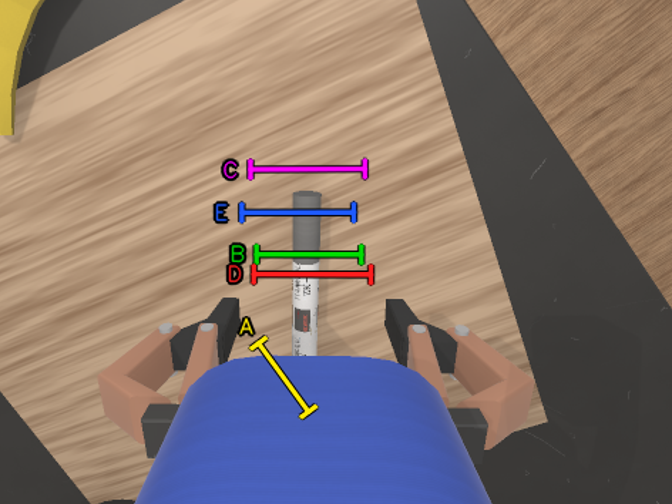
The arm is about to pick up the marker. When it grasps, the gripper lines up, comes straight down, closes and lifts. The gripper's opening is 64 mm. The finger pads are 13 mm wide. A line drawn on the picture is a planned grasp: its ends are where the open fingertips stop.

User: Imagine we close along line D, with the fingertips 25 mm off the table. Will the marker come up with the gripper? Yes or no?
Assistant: No
